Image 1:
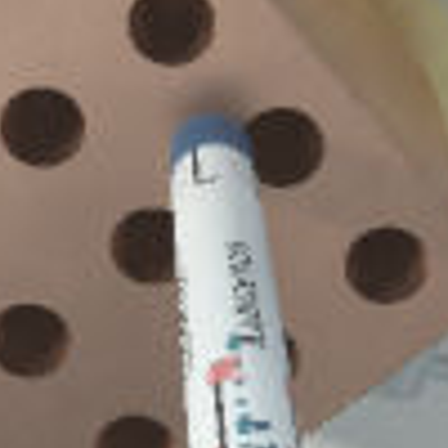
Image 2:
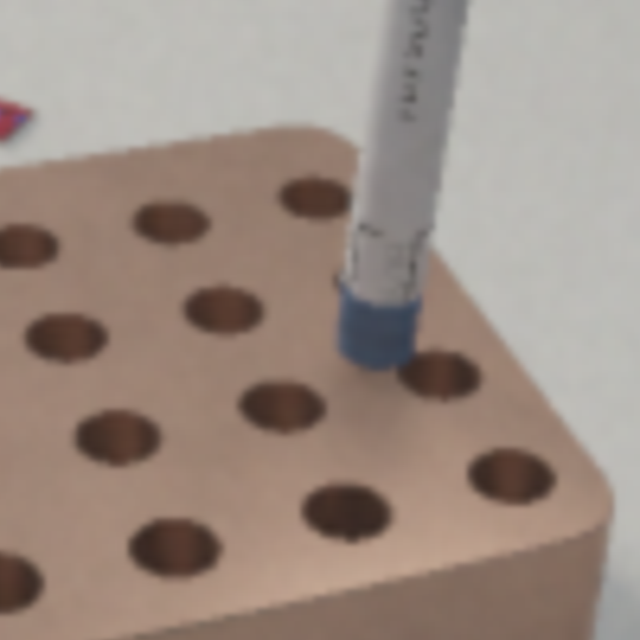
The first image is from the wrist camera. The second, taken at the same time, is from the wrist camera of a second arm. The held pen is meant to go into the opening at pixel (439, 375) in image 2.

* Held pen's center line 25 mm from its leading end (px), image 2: [396, 199]
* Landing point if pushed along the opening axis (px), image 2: [373, 357]
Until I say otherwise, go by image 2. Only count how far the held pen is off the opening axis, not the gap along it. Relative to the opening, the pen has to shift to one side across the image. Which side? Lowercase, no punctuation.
right
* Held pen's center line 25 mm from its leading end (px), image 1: [219, 227]
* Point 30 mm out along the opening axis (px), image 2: [459, 190]
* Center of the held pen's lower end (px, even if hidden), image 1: [210, 149]
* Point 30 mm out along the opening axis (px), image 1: [288, 241]
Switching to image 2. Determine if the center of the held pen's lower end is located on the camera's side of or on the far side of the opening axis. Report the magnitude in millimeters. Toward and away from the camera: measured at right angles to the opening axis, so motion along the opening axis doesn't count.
2.5 mm to the far side
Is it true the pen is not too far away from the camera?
No
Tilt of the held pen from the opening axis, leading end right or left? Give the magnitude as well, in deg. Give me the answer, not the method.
2.8° left
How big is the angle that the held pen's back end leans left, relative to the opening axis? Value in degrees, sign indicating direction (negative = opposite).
-2.8
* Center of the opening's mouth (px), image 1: [281, 147]
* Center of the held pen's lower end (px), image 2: [373, 350]
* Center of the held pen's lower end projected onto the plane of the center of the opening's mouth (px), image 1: [210, 145]
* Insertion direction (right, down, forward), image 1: [0.02, -0.34, 0.94]
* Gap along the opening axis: 1.3 mm
